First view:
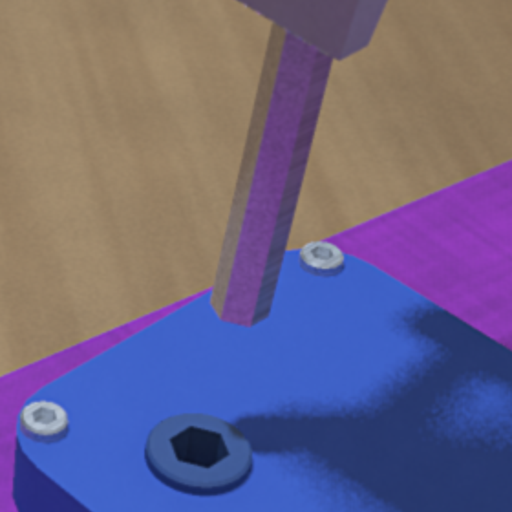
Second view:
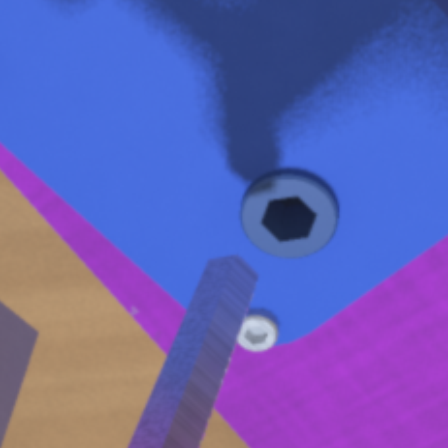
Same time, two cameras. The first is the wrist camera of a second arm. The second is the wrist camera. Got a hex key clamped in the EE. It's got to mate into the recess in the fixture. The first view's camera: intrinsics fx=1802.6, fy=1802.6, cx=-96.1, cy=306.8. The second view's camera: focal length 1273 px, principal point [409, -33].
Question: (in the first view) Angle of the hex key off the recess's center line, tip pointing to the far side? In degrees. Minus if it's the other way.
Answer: -5
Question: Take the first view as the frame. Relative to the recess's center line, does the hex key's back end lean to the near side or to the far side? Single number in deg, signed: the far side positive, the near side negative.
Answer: 5
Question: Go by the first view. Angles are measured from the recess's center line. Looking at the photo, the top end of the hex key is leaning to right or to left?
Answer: right
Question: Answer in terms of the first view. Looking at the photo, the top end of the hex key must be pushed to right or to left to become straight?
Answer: left
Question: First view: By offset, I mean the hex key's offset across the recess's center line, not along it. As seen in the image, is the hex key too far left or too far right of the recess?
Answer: Too far right
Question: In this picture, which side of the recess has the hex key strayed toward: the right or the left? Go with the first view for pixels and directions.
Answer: It has strayed toward the right.
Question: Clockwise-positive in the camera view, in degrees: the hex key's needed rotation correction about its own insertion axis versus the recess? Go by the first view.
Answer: 3°
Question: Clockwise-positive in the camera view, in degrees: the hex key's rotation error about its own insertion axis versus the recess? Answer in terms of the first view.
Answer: -3°
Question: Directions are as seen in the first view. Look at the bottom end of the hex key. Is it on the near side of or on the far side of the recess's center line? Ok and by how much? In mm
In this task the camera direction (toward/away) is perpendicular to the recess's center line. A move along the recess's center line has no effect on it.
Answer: 5.8 mm to the far side
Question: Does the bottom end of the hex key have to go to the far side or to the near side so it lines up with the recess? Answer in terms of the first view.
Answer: near side
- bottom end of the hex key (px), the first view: [238, 312]
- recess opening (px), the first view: [199, 446]
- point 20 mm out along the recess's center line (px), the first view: [218, 322]
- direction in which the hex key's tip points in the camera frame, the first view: [-0.08, 0.81, 0.58]
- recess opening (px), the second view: [288, 219]
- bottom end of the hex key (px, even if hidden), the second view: [231, 277]
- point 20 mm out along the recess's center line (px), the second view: [274, 314]
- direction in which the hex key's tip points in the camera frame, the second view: [0.07, -0.31, 0.95]
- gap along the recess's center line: 17.3 mm
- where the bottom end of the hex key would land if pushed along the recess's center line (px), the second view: [248, 197]
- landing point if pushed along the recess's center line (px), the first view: [221, 418]
